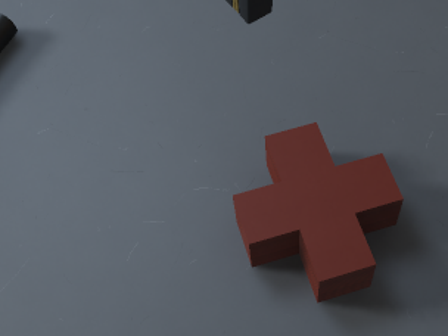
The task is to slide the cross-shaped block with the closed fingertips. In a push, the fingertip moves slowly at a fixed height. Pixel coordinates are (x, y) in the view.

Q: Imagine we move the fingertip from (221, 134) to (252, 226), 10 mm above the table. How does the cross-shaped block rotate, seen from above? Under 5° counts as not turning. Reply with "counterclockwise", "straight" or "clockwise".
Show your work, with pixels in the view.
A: In the view, it goes mostly down.
The center of mass is at (316, 210).
The push's line passes left of the center of mass.
Pushing down, left of the center of mass, turns it counterclockwise.
Answer: counterclockwise
